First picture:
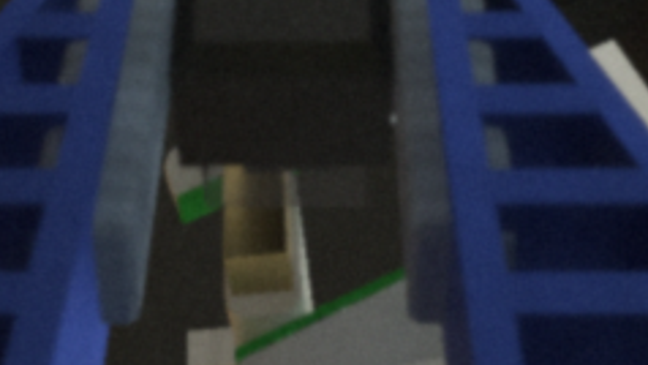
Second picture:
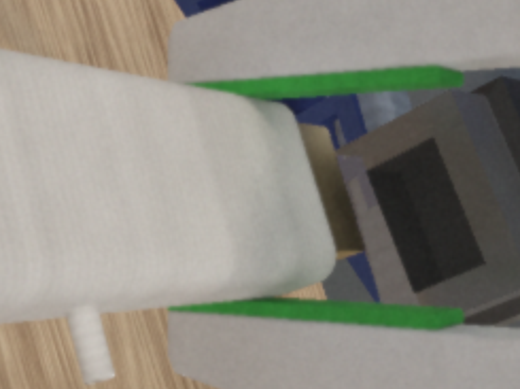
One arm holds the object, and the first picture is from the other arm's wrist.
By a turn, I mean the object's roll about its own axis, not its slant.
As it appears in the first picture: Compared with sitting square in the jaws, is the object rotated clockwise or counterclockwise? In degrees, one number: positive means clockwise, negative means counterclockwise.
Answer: 20

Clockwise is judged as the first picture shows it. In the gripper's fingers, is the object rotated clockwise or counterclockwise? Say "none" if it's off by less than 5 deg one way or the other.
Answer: clockwise

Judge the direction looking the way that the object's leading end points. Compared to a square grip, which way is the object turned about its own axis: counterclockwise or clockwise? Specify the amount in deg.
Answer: 20 deg counterclockwise
